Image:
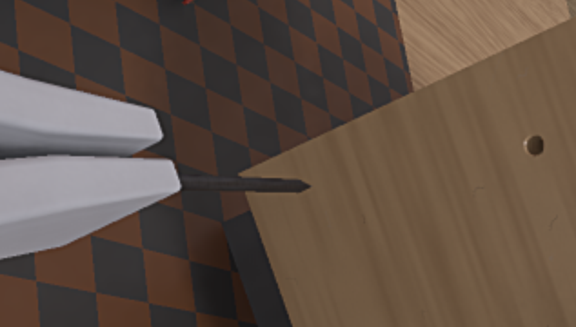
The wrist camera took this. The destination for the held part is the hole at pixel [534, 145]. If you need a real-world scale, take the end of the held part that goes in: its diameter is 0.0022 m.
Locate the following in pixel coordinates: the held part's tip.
(310, 186)
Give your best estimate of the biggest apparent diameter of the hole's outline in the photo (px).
19 px
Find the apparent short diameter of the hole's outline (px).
17 px
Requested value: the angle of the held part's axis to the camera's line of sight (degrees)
36°
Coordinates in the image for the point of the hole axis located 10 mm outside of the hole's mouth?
(511, 142)
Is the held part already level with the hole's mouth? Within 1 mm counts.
No
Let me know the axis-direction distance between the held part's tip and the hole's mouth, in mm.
22.4 mm
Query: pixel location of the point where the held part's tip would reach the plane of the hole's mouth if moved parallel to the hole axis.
(384, 187)
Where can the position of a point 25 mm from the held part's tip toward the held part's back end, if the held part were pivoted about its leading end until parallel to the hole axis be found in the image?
(200, 184)
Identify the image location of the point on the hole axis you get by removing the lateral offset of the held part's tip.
(478, 137)
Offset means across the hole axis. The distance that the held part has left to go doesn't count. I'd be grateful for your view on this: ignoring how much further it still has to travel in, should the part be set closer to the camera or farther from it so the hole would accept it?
closer
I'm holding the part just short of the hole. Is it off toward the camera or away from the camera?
It's off away from the camera.
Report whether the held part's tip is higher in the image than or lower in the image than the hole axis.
Lower
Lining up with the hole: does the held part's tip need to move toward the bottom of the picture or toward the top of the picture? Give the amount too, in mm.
Up, 9.4 mm
